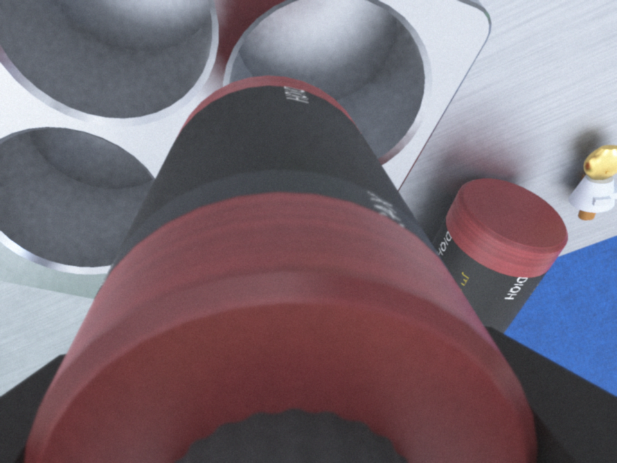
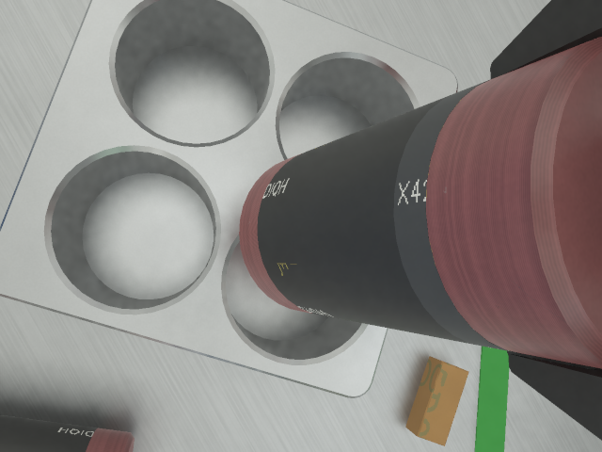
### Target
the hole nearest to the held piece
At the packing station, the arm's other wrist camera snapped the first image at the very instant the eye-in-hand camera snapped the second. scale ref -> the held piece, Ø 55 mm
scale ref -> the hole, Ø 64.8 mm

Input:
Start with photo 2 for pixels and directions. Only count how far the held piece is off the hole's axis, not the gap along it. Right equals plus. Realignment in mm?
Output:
5 mm
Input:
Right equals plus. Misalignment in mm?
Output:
-5 mm
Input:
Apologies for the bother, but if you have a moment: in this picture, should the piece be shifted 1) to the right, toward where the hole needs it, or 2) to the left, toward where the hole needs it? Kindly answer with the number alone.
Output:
1
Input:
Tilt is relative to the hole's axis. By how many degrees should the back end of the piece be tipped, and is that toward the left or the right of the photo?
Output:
17°, toward the left.
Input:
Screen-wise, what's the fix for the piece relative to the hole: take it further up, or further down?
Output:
Take it further down on the screen.
